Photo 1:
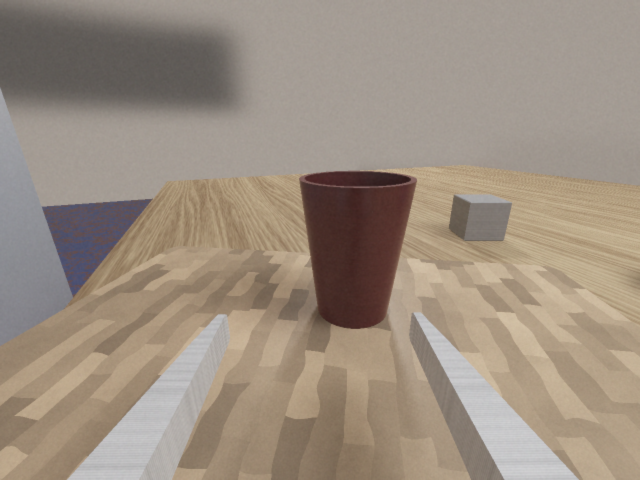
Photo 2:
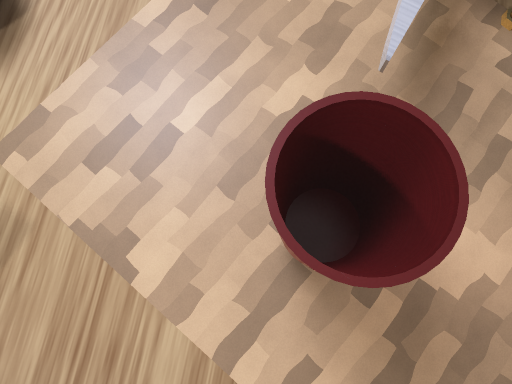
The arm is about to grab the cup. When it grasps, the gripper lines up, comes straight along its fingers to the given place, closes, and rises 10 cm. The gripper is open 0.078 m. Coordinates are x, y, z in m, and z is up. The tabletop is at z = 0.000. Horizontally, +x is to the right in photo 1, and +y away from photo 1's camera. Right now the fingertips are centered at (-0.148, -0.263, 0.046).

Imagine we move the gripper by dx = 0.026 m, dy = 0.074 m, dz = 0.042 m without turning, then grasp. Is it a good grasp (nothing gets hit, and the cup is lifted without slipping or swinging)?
Yes.

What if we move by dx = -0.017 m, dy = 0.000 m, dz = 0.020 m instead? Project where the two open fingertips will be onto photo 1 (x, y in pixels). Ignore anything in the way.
(180, 284) and (373, 282)

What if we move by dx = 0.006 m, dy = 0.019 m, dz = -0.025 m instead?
(257, 343) and (407, 342)
